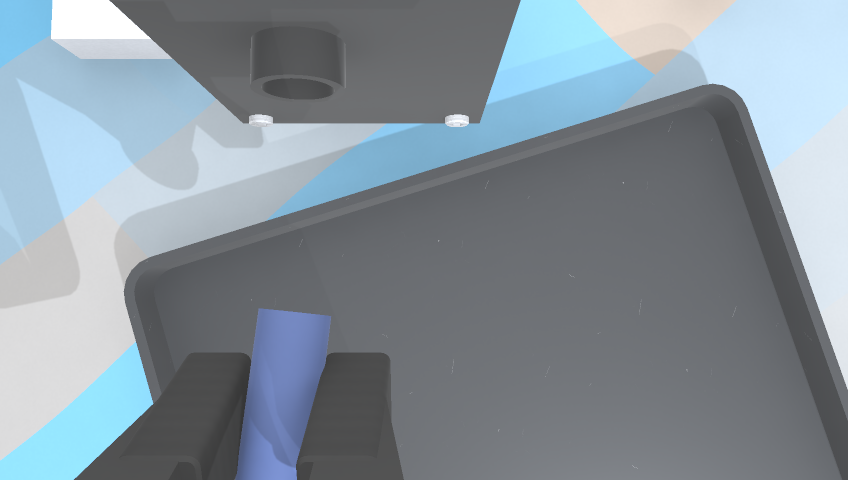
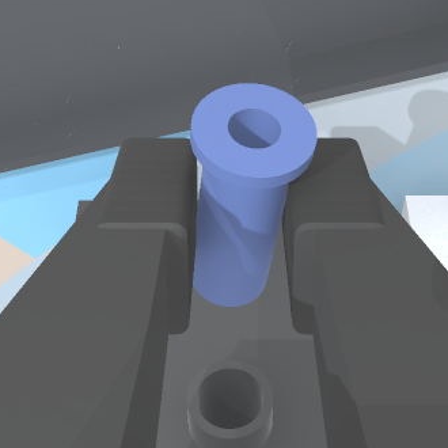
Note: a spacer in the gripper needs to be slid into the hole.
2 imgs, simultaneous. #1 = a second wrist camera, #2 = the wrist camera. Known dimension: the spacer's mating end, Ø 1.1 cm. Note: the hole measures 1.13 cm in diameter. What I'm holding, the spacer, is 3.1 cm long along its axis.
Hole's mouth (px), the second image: [230, 397]
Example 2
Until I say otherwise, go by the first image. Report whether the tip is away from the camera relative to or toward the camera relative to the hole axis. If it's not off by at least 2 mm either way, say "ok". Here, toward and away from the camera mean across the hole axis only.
ok
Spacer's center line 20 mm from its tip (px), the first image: [277, 446]
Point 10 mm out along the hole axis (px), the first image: [297, 152]
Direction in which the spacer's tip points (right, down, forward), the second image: [-0.10, 0.66, 0.74]
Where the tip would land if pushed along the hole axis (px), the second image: [229, 397]
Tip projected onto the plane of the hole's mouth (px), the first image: [298, 89]
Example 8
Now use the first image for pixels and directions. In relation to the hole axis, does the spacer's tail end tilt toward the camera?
Yes
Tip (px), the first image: [295, 312]
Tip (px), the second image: [228, 273]
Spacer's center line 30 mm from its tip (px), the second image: [253, 133]
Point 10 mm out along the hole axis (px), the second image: [229, 366]
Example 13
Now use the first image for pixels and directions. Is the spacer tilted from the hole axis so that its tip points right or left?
Right
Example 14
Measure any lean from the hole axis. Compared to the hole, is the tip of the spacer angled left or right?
Right.
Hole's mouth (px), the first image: [298, 89]
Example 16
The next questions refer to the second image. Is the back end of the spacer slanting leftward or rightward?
It slants rightward.
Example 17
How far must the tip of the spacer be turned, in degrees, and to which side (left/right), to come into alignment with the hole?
6 degrees, right
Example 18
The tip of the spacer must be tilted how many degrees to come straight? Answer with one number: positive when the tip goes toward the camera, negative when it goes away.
+4°
